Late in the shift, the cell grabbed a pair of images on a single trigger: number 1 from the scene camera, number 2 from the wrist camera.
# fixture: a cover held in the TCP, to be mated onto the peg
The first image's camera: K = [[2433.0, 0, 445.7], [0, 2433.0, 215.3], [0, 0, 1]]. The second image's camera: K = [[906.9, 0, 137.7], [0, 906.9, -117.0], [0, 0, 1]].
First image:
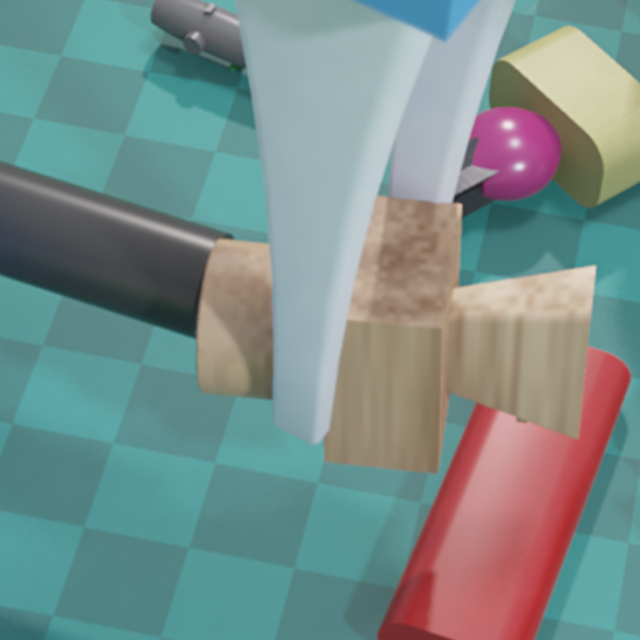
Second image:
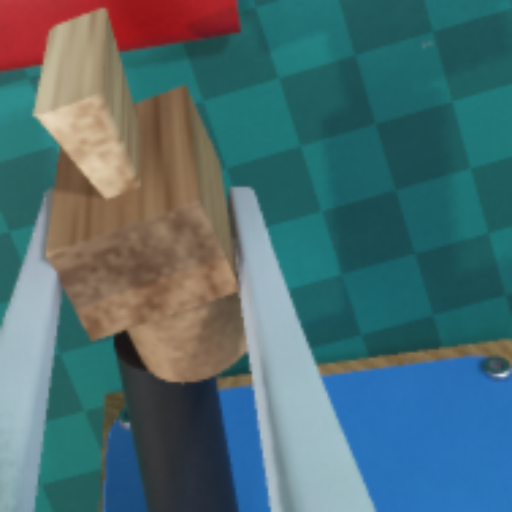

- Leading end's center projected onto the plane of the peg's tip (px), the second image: (203, 339)
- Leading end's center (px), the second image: (201, 326)
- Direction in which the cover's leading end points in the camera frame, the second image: [0.38, 0.89, 0.27]
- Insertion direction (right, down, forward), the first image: [-0.94, -0.29, 0.17]
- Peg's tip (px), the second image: (160, 334)
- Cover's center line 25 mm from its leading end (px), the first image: (388, 334)
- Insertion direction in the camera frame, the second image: [0.16, 0.96, 0.23]
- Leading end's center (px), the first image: (210, 315)

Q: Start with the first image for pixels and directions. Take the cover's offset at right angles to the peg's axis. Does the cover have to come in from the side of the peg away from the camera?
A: No

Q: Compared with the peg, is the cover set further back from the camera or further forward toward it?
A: Further forward

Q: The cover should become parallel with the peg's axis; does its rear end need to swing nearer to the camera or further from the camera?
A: Nearer
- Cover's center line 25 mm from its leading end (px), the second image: (143, 205)
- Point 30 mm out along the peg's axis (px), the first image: (411, 350)
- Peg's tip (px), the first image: (213, 286)

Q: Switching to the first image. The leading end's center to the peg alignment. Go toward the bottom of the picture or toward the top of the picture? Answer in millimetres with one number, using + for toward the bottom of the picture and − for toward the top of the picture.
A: -4.0

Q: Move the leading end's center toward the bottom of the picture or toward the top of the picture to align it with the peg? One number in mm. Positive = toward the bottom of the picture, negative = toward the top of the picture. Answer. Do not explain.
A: -4.0
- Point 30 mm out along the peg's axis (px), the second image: (130, 175)
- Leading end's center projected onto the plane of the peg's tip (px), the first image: (193, 310)

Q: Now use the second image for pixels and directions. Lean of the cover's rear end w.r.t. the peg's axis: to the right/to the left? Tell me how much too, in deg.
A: 13 degrees left

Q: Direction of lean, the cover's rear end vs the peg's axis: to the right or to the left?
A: Left

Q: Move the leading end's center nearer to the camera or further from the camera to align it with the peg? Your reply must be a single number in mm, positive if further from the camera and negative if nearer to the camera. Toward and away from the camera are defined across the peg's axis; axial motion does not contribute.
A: 3.1

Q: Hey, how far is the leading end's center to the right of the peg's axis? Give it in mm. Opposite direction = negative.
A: 6.9
